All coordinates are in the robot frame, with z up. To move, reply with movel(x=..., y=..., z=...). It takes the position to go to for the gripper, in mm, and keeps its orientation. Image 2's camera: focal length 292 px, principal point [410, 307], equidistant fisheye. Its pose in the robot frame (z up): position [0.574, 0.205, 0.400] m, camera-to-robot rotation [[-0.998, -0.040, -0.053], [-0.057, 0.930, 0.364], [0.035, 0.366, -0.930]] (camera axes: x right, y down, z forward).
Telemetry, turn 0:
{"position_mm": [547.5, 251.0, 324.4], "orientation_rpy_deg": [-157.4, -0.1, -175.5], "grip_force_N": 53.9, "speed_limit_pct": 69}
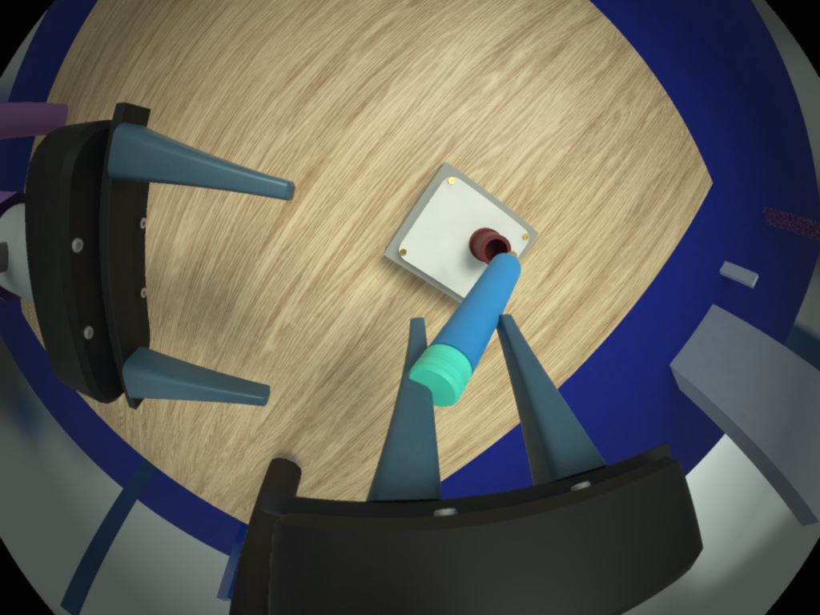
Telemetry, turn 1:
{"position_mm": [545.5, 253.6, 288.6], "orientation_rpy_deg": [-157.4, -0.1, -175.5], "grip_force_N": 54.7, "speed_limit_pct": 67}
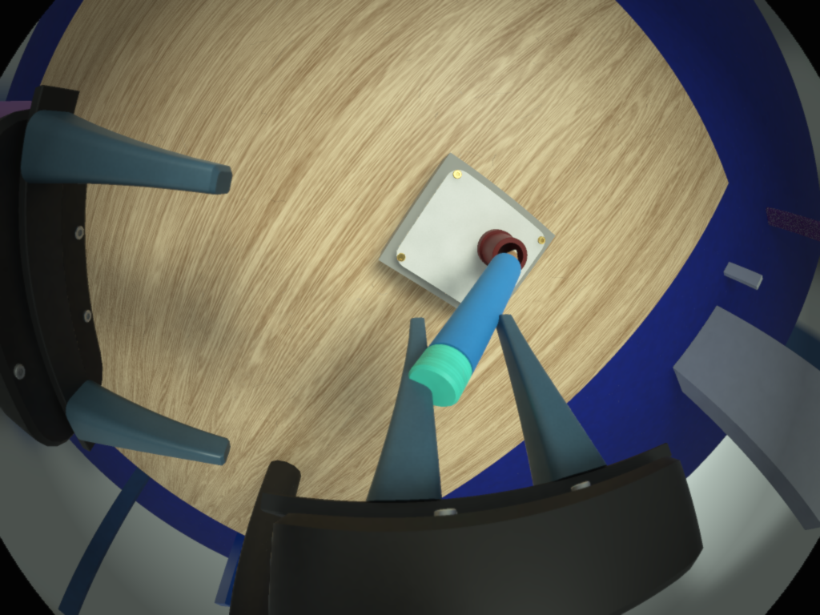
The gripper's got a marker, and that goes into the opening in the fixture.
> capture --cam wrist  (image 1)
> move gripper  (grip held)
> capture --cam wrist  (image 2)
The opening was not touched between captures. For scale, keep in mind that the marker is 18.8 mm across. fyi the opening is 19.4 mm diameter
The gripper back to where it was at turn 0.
movel(x=547.5, y=251.0, z=324.4)
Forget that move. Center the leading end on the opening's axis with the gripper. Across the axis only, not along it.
movel(x=547.7, y=258.0, z=288.6)
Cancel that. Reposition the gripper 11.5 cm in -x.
movel(x=430.5, y=253.6, z=288.6)
